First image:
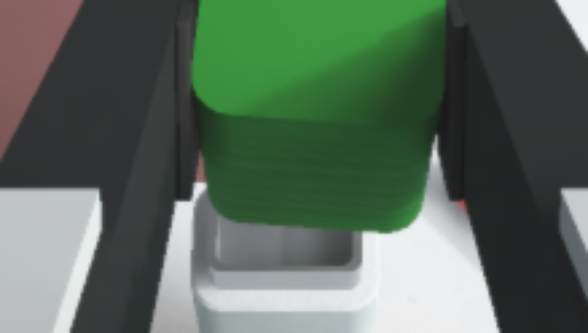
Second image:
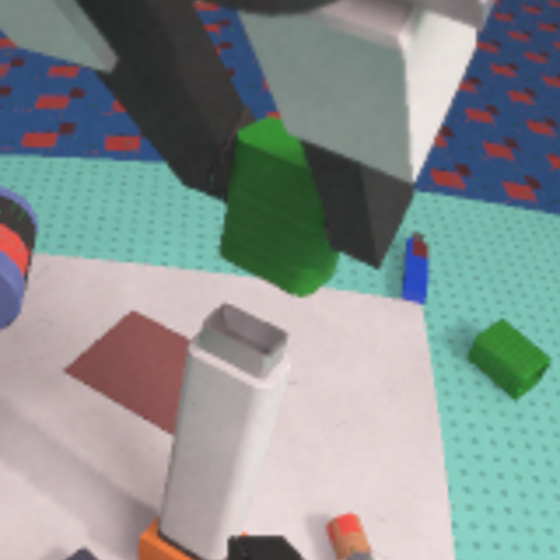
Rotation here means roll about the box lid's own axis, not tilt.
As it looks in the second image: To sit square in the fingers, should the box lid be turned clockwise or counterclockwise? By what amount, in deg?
counterclockwise, 4°
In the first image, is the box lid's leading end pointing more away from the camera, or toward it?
away
